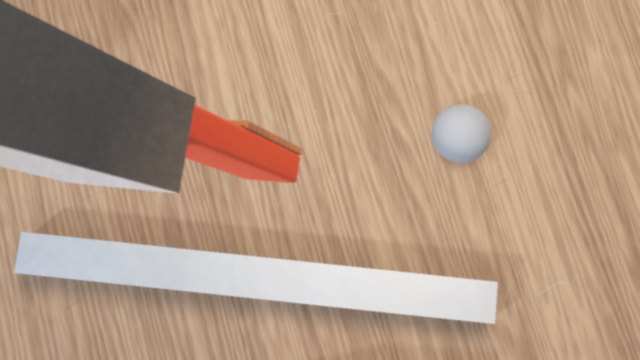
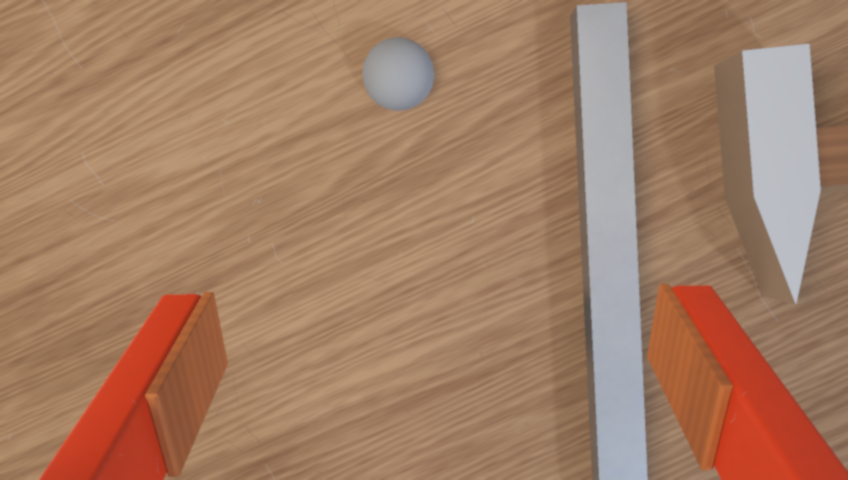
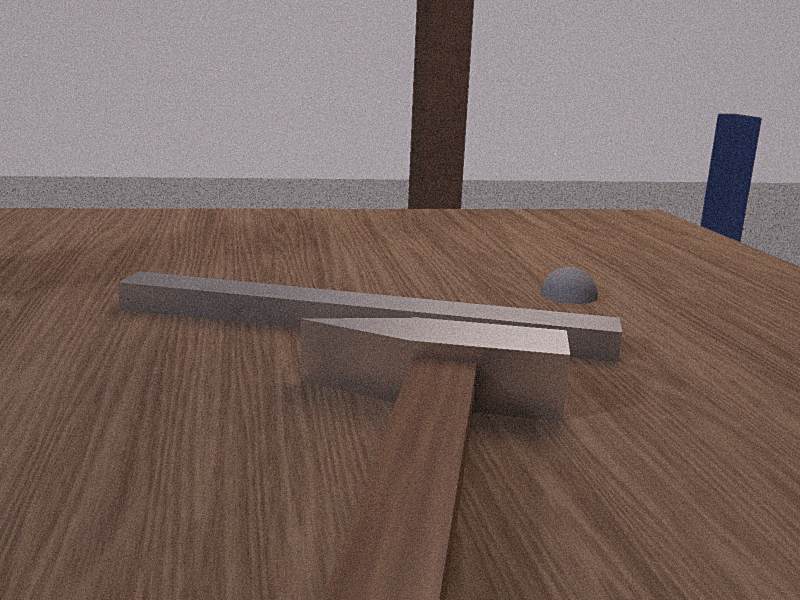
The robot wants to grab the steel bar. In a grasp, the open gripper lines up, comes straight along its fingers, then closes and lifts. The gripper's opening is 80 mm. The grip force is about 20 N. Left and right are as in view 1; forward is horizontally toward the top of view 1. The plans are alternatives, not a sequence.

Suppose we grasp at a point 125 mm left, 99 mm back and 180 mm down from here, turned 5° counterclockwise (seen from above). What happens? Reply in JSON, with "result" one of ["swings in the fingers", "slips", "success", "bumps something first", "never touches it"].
{"result": "bumps something first"}

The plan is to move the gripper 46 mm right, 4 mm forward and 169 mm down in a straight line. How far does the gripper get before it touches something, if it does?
All the way

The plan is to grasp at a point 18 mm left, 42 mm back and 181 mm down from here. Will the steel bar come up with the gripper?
No
